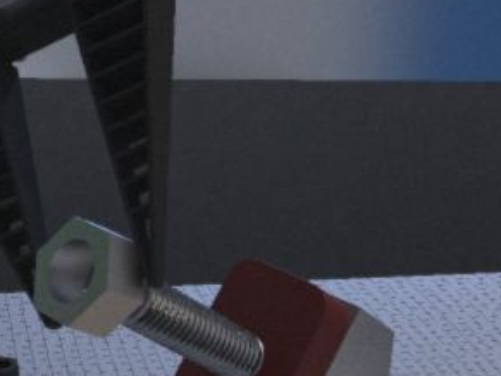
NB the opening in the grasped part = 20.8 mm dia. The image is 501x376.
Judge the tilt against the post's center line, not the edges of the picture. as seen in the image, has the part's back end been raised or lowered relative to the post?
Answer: it's been lowered.

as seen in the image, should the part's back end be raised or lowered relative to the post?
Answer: it should be raised.
